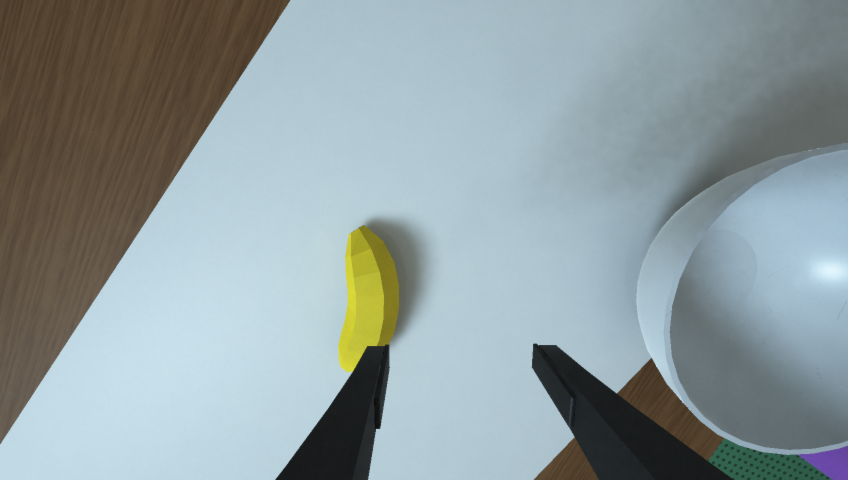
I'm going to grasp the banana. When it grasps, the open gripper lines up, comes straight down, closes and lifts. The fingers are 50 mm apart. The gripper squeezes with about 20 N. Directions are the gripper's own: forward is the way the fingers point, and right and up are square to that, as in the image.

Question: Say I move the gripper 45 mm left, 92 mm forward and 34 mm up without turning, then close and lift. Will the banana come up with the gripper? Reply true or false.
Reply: false

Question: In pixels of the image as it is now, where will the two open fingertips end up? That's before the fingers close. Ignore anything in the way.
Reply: [328, 224] and [410, 224]

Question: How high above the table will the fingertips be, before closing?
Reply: 15 mm
